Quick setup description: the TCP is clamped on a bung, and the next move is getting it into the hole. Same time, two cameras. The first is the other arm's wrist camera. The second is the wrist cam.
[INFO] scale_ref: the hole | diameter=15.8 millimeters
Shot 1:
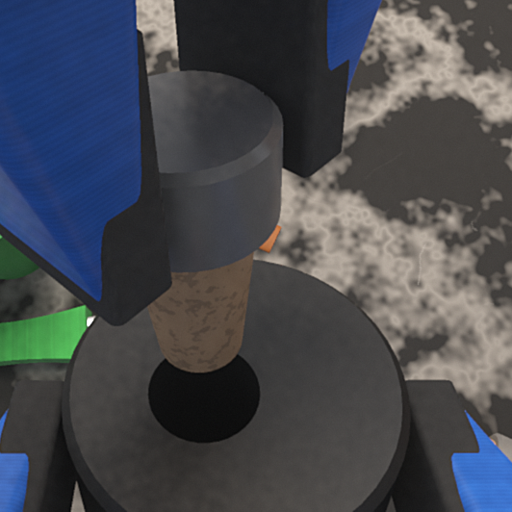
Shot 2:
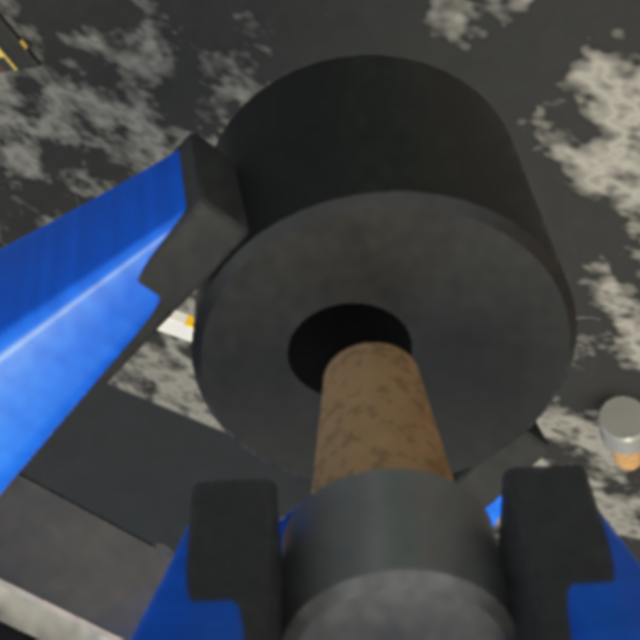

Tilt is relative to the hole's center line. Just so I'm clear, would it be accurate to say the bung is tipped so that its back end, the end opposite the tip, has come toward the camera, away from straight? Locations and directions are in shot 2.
Yes

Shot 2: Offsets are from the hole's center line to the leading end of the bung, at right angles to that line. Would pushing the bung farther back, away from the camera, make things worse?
No

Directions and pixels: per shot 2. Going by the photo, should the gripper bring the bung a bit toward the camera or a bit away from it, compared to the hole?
A bit away from the camera, 2.3 mm.

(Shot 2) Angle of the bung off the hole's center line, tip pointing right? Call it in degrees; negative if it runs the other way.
+1

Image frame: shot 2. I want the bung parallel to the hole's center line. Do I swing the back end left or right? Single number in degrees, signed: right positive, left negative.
+1

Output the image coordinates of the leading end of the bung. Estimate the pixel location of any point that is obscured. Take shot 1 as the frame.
(200, 337)

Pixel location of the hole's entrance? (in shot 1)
(204, 390)

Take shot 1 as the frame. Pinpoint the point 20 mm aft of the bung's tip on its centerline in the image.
(191, 230)

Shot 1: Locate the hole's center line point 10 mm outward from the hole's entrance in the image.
(203, 346)

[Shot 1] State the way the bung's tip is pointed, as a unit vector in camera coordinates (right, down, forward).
[0.06, 0.79, 0.62]

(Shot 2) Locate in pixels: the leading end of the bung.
(371, 380)

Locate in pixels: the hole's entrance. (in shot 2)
(350, 351)

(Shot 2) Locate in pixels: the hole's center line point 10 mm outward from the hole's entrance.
(355, 410)

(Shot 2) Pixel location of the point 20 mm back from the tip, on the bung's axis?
(385, 515)

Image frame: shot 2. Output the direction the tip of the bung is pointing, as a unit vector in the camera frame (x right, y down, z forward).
[-0.03, -0.46, 0.89]

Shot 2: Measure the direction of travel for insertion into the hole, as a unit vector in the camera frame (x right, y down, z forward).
[-0.05, -0.49, 0.87]

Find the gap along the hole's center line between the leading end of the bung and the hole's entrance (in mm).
7.8

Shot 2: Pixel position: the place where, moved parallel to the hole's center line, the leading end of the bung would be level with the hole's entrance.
(366, 335)

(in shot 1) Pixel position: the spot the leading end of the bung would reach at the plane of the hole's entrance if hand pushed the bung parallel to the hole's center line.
(201, 370)

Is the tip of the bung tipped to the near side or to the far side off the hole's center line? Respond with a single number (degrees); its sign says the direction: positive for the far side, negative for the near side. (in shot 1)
-1
